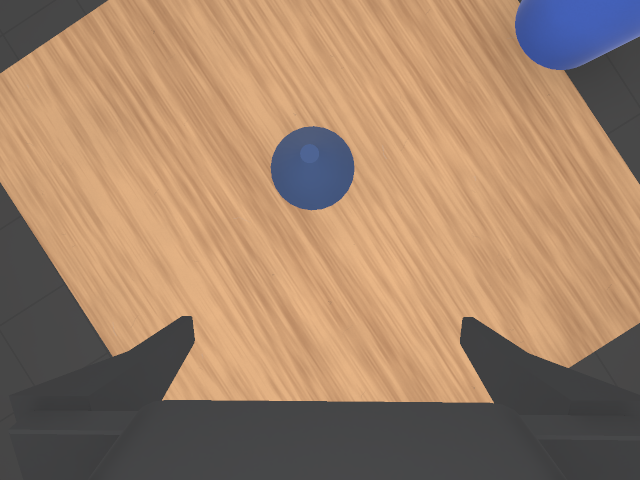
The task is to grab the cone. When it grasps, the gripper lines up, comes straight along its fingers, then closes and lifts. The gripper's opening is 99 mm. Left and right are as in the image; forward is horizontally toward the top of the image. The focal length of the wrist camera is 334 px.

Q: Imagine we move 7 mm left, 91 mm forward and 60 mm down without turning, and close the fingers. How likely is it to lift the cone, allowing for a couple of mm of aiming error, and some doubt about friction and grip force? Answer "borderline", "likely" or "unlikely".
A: unlikely

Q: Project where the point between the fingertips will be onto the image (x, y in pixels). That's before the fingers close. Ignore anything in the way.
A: [314, 133]

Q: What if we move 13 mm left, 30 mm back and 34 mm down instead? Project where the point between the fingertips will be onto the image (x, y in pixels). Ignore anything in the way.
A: [297, 372]

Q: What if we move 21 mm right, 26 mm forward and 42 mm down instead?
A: [367, 253]

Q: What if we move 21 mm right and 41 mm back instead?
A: [383, 439]

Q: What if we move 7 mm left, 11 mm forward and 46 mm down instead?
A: [312, 283]

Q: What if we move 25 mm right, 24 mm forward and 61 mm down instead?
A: [370, 255]

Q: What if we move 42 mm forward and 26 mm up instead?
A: [326, 210]

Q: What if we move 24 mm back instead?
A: [326, 393]

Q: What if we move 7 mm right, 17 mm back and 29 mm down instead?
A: [342, 349]
